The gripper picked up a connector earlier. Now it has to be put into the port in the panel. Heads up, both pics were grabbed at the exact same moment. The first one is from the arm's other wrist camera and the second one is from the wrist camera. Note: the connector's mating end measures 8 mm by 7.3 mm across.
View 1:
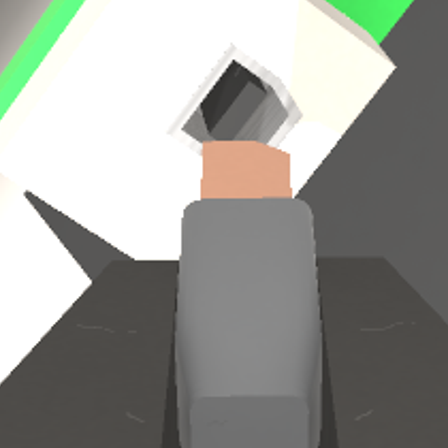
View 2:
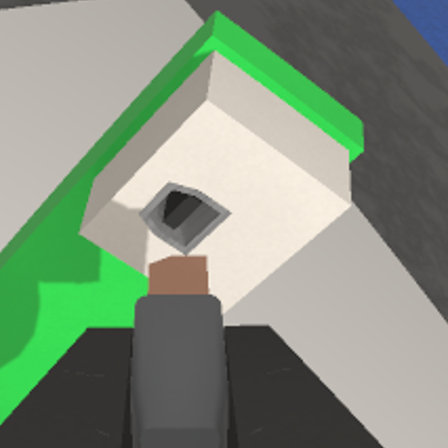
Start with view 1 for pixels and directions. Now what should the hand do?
Swing the connector's tail end 9.5° right and 8.5° closer to the camera, pivoting on its tip. Turn it 38.6° clockwise, as seen from its tail end. Shift the connector 0.0014 m right and 0.0007 m closer to the camera. Then slide it straight in.
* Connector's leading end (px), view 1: [246, 180]
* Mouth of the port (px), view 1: [239, 116]
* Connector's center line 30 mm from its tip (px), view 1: [249, 400]
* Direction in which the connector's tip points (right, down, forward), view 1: [0.01, -0.57, 0.82]
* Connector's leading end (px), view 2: [177, 281]
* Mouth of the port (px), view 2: [181, 216]
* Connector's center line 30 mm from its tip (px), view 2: [179, 430]
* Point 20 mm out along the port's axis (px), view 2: [165, 314]
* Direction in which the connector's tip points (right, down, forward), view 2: [0.01, -0.57, 0.82]
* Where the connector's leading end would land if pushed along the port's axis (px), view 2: [189, 210]
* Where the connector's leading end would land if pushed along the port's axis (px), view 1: [228, 128]

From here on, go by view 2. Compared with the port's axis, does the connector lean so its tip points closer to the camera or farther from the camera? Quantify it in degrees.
Farther, 11.8°

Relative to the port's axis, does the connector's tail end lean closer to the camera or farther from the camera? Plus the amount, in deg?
Closer, 11.8°
